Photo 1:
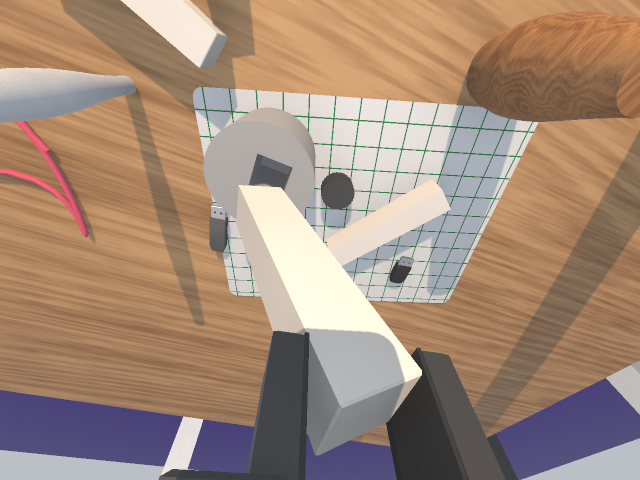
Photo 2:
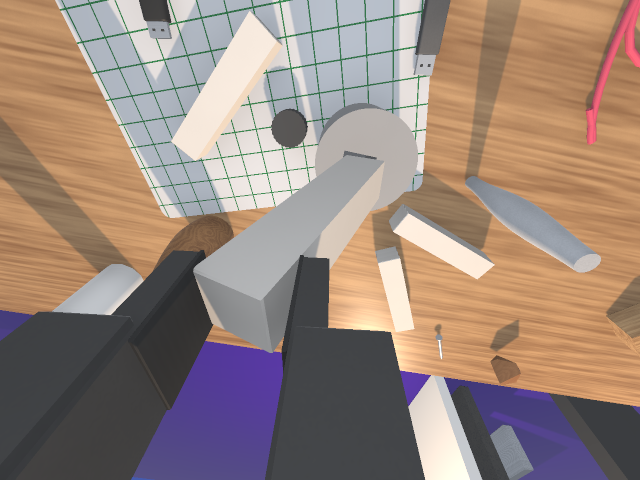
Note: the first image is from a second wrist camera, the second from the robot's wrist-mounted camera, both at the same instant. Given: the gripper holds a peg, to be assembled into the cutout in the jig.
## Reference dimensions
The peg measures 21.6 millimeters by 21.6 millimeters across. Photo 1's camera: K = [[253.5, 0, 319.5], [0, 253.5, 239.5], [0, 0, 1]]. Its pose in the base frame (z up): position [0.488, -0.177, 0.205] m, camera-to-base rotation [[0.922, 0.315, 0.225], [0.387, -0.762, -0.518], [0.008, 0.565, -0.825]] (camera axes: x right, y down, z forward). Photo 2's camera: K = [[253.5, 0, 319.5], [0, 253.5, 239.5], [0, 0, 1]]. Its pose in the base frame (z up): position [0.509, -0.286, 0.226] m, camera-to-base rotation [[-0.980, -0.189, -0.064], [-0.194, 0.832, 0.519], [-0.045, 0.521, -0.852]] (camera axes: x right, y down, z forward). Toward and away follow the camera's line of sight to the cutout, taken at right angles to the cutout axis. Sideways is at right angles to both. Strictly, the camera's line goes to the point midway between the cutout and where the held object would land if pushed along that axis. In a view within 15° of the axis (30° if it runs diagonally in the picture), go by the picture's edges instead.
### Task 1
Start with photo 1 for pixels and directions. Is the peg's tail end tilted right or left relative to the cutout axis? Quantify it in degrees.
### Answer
right, 22 degrees

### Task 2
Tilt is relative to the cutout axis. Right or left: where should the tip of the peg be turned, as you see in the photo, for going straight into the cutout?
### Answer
right

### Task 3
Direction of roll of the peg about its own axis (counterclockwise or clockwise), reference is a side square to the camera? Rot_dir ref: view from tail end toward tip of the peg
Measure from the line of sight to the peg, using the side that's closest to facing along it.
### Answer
clockwise

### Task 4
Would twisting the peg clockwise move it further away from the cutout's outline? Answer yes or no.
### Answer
No

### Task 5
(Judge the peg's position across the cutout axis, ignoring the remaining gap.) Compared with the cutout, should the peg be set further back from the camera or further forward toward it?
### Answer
Further forward

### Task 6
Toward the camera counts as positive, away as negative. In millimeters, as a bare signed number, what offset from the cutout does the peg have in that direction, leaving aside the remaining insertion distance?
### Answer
-5
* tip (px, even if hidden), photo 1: (258, 205)
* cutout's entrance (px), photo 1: (270, 177)
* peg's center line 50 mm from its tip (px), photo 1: (288, 261)
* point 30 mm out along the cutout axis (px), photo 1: (261, 197)
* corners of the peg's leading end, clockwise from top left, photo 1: (239, 185), (279, 187), (274, 221), (237, 222)
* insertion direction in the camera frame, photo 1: [-0.01, -0.57, 0.83]
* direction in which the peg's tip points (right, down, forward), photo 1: [-0.41, -0.54, 0.74]
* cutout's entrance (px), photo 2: (356, 170)
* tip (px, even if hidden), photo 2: (363, 176)
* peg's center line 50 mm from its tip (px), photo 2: (326, 215)
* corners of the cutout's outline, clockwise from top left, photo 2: (344, 150), (376, 157), (367, 188), (336, 182)
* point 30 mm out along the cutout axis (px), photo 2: (360, 185)
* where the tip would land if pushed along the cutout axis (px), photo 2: (358, 163)
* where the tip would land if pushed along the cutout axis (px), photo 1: (267, 183)

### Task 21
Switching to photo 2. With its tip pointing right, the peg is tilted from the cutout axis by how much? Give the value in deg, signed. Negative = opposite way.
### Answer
23

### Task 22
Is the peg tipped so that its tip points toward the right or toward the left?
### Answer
Its tip points toward the right.
